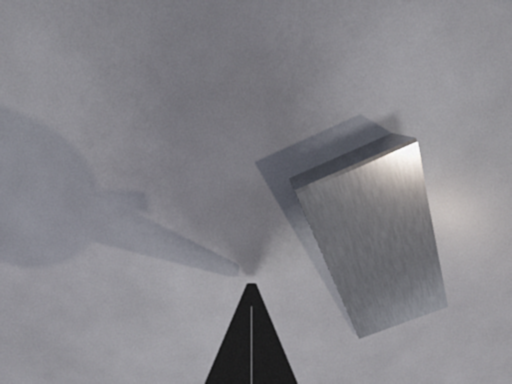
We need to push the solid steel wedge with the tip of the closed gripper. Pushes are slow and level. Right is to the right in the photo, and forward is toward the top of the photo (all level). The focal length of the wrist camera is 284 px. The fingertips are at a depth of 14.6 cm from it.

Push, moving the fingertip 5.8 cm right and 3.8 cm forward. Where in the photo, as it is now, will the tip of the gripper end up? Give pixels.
[371, 219]

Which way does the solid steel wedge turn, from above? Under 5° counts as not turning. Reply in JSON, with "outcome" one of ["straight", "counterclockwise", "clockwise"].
{"outcome": "clockwise"}

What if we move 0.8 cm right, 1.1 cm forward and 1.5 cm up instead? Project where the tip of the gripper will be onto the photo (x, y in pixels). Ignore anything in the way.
[269, 286]
